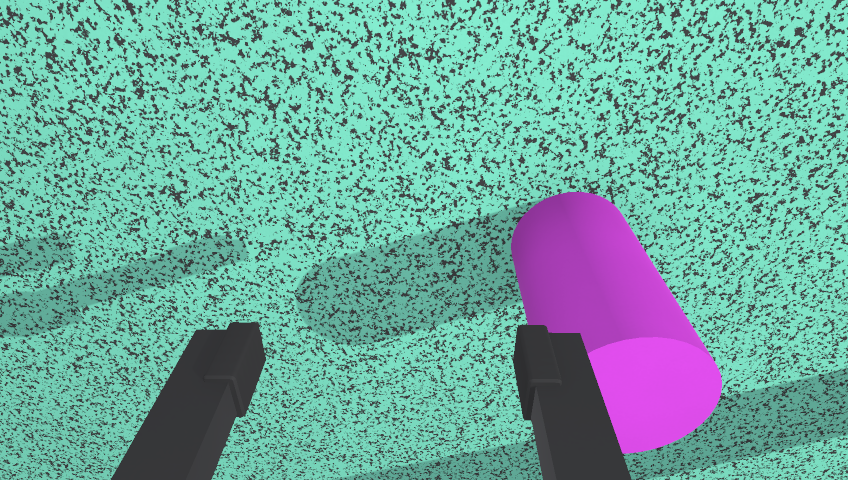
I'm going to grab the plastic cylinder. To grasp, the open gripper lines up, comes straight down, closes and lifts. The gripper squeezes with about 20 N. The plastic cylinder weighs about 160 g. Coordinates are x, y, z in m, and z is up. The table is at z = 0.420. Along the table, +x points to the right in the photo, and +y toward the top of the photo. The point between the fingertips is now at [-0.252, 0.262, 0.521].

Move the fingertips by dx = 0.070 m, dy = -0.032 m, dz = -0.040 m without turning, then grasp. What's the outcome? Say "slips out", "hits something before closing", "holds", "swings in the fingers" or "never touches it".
holds

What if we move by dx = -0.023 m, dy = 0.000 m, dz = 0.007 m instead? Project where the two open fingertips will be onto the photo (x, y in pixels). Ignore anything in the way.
[157, 360] and [419, 363]

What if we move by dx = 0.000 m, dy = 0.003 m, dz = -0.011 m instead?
[272, 303] and [510, 305]

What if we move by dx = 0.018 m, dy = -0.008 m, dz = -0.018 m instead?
[351, 318] and [569, 320]

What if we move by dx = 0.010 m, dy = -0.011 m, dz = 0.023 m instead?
[287, 455] and [571, 458]

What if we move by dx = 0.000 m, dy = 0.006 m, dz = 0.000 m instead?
[259, 323] and [516, 325]

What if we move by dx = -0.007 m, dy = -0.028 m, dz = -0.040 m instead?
[289, 320] and [470, 322]

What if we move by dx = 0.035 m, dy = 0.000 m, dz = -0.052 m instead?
[412, 232] and [600, 233]
